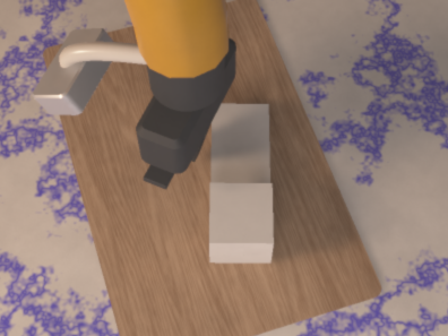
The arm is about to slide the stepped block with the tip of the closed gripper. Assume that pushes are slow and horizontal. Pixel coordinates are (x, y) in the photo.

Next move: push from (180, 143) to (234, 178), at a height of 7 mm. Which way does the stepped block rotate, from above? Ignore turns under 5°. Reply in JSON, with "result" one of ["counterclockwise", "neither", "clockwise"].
{"result": "clockwise"}
